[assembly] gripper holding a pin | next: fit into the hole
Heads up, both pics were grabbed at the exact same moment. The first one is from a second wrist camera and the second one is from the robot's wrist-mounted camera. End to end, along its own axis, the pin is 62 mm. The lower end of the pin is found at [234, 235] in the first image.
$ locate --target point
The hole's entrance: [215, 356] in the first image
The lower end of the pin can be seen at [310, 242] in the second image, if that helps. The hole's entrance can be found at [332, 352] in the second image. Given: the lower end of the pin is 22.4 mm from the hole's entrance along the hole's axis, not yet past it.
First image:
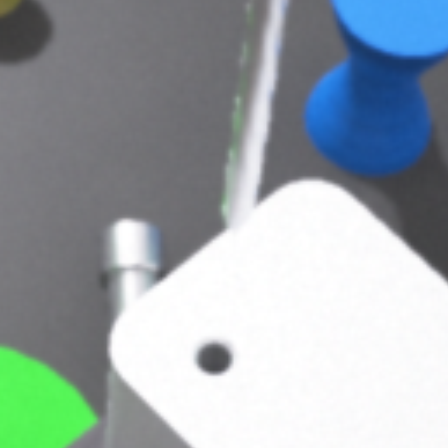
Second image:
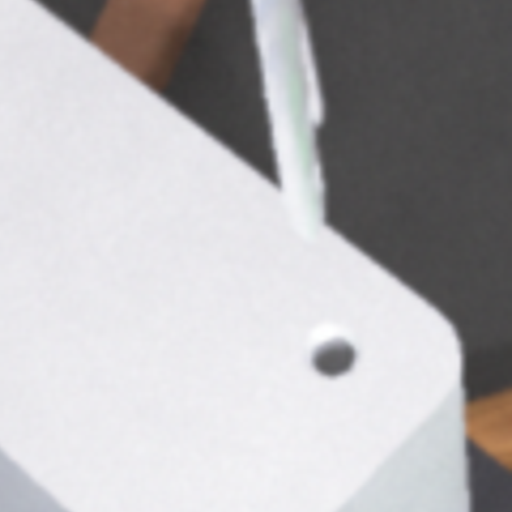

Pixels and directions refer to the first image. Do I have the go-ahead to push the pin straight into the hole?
Not yet. Move the pin 1.6 mm toward the camera. Then slide it straight in.
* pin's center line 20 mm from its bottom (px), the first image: [251, 115]
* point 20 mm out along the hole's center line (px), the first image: [233, 262]
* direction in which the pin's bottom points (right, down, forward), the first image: [-0.11, 0.44, 0.89]
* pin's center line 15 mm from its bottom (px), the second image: [294, 132]
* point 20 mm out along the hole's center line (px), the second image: [310, 239]
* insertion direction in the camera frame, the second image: [0.14, 0.45, 0.89]
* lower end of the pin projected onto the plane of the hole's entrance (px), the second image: [334, 369]
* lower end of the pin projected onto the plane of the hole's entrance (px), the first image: [214, 342]
